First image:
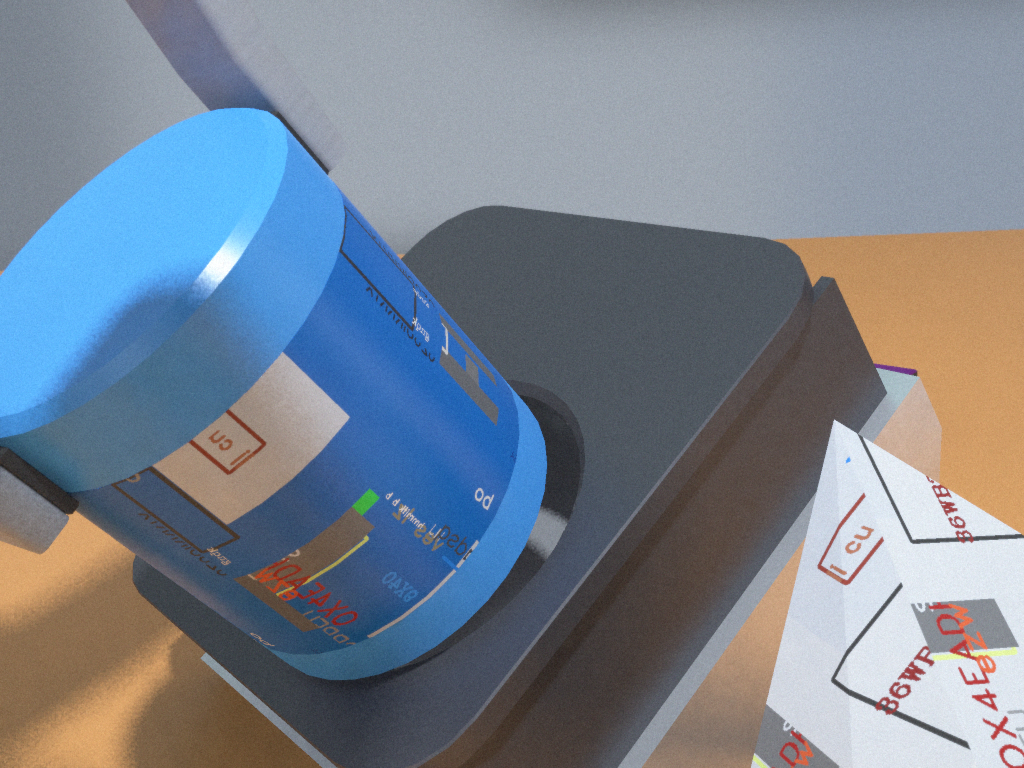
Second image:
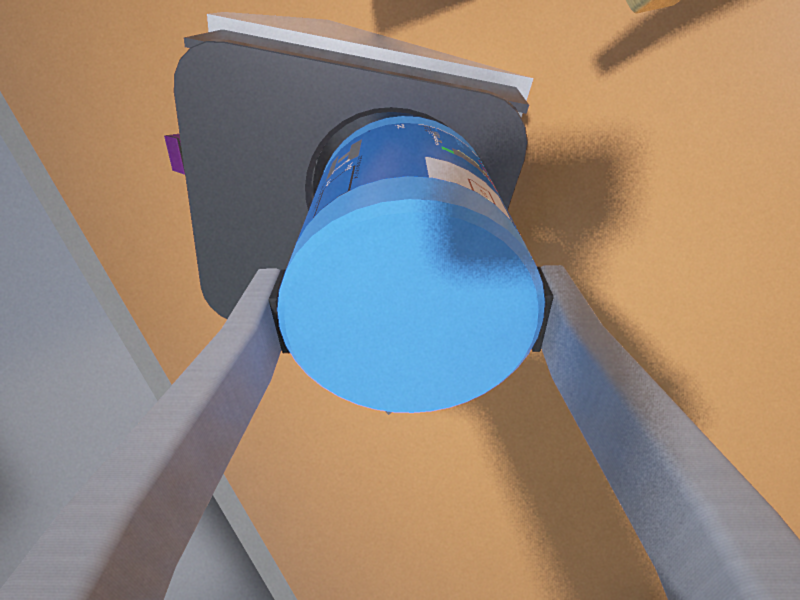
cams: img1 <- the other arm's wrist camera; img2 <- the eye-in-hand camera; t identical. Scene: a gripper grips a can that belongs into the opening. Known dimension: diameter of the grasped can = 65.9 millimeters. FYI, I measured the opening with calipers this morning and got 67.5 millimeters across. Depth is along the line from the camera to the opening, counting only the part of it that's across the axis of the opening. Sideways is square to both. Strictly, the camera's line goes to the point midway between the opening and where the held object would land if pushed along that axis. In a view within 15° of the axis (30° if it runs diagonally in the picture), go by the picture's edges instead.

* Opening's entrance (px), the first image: (421, 515)
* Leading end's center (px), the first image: (403, 525)
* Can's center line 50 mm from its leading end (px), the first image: (230, 366)
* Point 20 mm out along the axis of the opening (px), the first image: (364, 449)
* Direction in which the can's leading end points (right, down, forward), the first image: [0.52, 0.60, 0.61]
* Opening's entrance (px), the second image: (393, 202)
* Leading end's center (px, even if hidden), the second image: (404, 203)
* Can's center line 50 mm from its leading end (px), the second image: (408, 269)
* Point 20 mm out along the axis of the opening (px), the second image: (388, 224)
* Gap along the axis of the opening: 3 mm
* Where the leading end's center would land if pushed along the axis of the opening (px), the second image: (405, 200)
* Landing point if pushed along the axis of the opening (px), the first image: (411, 534)
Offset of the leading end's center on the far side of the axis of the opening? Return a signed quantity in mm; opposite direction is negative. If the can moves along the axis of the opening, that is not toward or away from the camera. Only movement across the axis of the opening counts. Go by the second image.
-2
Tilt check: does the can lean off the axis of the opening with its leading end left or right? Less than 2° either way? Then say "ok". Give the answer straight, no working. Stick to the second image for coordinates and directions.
Left
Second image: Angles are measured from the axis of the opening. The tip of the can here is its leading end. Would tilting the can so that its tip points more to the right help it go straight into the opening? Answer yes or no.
yes
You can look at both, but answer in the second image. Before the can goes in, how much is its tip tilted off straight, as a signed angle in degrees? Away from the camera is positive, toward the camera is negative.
+1.8°
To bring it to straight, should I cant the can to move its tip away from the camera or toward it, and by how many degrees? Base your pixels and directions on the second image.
Tip toward the camera, 1.8°
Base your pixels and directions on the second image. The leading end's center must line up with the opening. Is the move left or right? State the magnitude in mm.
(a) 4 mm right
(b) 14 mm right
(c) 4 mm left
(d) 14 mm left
c
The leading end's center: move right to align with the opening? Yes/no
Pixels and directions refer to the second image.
No
